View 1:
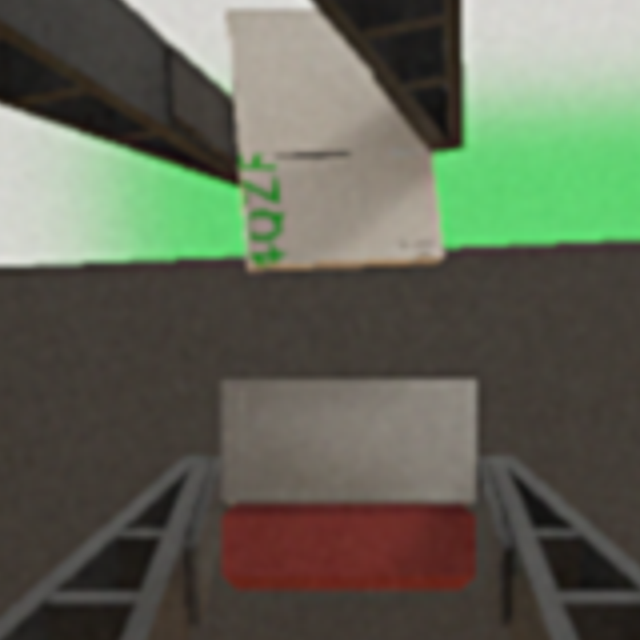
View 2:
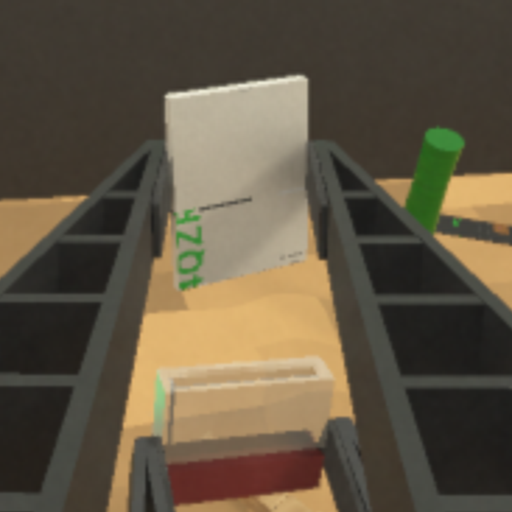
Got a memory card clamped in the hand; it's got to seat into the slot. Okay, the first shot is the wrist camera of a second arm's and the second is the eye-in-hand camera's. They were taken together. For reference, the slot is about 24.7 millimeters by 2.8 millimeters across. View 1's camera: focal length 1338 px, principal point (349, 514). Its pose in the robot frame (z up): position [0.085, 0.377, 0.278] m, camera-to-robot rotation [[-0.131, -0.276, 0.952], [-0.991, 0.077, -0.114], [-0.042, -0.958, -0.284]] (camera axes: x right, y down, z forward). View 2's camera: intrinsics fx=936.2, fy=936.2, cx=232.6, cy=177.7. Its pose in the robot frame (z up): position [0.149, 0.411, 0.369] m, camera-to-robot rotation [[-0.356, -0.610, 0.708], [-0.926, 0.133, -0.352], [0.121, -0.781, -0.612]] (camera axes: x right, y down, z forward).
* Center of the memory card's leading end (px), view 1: (346, 263)
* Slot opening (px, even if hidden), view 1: (349, 384)
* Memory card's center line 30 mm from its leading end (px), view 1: (323, 26)
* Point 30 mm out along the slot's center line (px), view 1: (349, 129)
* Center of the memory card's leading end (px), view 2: (242, 273)
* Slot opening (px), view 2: (246, 373)
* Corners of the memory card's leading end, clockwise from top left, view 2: (173, 287), (300, 256), (307, 261), (179, 292)
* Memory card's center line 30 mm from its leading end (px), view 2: (238, 98)
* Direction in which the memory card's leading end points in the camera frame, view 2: [0.02, 0.95, 0.32]
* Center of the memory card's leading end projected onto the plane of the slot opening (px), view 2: (234, 354)
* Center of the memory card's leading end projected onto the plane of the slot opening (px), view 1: (346, 390)
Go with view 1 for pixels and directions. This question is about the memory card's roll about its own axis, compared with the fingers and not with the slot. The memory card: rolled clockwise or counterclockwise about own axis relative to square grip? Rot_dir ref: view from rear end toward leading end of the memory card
Counterclockwise
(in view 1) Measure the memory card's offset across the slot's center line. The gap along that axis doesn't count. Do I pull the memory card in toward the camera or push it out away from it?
Pull it in toward the camera, 6.2 mm.
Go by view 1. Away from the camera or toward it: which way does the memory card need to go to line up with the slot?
toward
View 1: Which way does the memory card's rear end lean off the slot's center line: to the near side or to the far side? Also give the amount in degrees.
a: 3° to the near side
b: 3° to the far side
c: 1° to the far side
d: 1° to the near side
b
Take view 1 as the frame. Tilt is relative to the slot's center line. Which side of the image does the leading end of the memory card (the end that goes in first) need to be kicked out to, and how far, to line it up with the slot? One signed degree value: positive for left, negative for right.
6°
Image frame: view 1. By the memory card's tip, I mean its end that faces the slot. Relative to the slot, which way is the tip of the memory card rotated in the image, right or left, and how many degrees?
Right, 6 degrees
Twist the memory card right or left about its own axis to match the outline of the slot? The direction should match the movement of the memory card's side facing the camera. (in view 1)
Left
